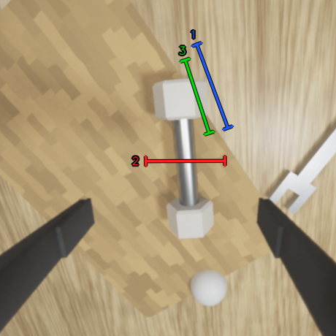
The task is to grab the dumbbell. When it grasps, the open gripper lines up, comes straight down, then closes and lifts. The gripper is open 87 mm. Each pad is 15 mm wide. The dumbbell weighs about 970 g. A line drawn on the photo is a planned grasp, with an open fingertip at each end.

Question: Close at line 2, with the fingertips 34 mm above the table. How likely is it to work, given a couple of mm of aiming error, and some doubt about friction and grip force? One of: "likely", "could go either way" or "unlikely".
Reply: unlikely
